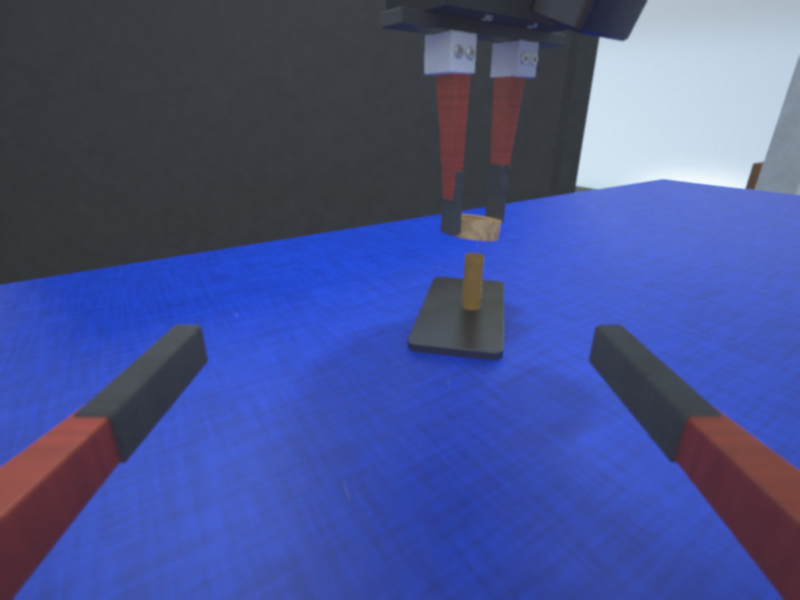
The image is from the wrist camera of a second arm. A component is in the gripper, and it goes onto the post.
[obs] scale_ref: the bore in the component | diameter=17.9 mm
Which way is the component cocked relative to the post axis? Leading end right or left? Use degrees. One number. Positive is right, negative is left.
-6
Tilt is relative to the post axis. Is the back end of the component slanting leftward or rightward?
It slants rightward.
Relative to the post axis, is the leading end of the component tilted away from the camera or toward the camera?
Toward
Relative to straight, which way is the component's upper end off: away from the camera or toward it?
Its upper end is off away from the camera.
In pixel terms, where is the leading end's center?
(471, 235)
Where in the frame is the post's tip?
(474, 255)
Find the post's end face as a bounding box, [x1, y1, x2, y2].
[464, 252, 484, 258]
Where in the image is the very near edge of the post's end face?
(474, 258)
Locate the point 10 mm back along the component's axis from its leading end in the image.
(474, 219)
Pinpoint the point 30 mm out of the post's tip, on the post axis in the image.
(477, 207)
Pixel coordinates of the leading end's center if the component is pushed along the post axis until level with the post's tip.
(470, 256)
